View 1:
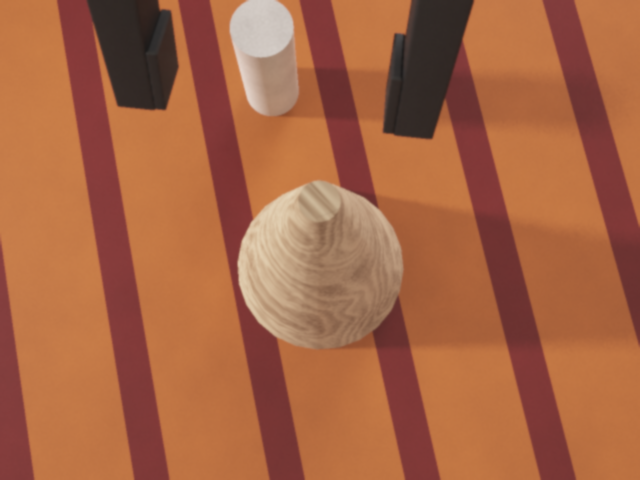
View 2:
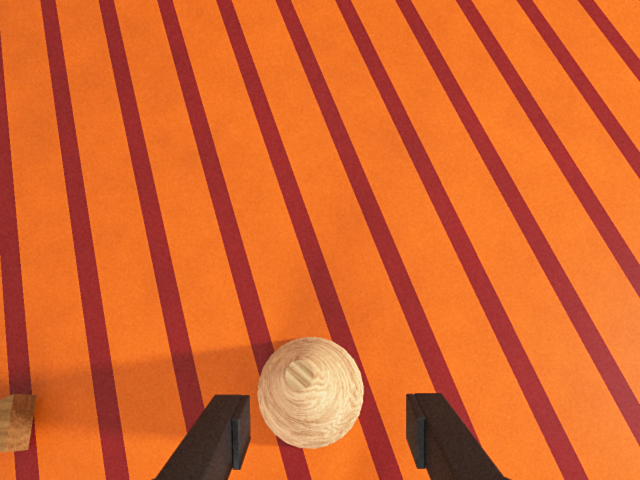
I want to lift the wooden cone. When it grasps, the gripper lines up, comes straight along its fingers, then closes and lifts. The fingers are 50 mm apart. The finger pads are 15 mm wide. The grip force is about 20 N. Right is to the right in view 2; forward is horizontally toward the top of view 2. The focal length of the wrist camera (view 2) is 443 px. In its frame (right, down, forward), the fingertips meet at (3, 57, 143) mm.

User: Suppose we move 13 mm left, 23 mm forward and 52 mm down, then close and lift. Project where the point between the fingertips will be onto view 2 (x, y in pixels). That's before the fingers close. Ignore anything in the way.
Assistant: (299, 360)

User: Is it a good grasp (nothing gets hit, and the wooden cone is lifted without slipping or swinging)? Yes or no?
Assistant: Yes

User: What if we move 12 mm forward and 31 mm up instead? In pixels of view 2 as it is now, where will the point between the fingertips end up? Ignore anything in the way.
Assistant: (326, 368)

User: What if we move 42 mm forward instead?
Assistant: (327, 289)
